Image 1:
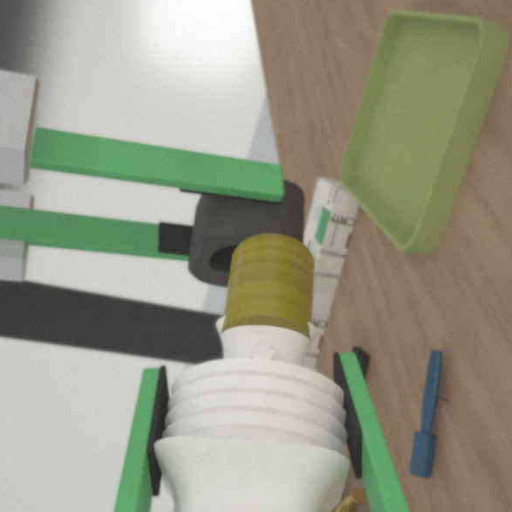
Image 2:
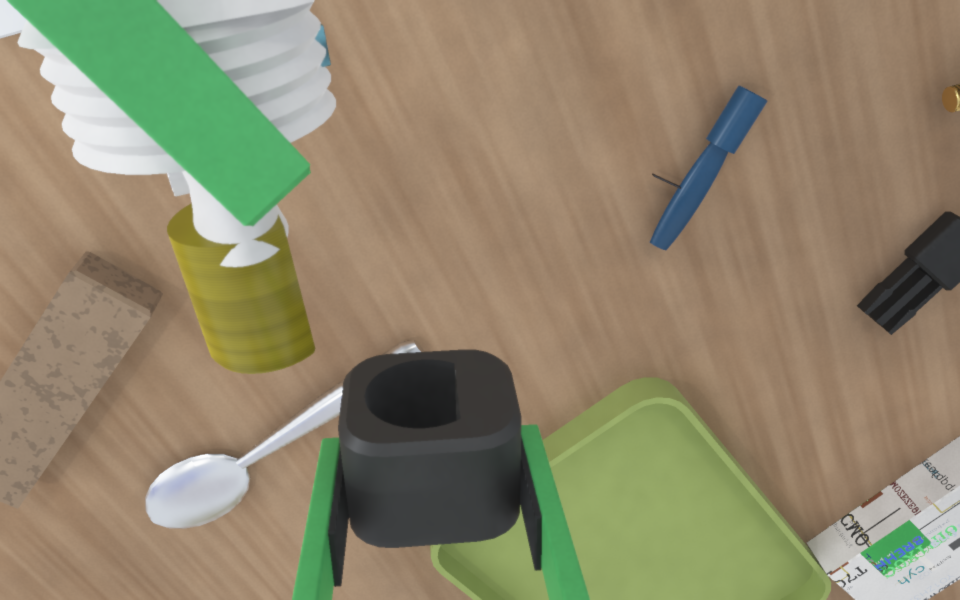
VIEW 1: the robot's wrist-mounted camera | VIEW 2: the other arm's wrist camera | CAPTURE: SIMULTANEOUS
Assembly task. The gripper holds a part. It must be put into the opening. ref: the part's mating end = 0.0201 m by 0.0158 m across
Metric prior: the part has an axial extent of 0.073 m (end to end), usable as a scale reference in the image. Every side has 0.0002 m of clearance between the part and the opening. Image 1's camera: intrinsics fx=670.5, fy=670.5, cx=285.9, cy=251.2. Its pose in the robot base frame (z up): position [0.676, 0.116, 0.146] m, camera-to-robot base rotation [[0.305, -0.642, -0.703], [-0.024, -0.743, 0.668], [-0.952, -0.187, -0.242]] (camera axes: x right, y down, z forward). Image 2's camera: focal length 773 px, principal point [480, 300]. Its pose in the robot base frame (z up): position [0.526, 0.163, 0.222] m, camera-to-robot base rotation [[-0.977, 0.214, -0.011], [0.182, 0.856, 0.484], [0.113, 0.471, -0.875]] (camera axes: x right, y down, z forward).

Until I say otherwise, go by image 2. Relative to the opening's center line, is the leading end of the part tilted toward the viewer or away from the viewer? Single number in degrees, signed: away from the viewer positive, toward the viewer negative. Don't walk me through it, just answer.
3

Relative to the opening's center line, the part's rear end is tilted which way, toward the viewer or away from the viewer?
Toward

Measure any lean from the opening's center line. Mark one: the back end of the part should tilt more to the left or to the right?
right

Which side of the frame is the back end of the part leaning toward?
Left

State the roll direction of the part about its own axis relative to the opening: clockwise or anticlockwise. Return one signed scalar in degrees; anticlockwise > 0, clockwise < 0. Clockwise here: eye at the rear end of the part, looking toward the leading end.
18

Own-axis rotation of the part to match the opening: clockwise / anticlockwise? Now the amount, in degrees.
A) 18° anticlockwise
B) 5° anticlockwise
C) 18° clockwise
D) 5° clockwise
C
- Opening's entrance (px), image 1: [245, 264]
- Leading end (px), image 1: [273, 258]
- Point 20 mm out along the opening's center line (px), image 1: [240, 328]
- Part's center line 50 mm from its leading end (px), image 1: [253, 458]
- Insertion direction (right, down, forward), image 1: [0.04, -0.84, 0.54]
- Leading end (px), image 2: [272, 337]
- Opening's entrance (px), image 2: [423, 391]
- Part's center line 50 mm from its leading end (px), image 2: [182, 30]
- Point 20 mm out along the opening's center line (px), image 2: [417, 291]
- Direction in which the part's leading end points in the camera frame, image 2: [0.09, 0.84, 0.54]
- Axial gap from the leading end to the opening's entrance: 12.2 mm
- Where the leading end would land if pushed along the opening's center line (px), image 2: [282, 397]
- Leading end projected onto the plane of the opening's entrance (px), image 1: [276, 218]

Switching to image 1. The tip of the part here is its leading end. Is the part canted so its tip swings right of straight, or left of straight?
Right

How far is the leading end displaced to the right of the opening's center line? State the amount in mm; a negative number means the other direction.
7.3

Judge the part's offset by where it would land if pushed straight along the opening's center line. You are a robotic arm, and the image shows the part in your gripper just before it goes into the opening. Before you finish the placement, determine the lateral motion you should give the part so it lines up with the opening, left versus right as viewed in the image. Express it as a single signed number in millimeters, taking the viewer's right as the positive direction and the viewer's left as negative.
-7.3 mm
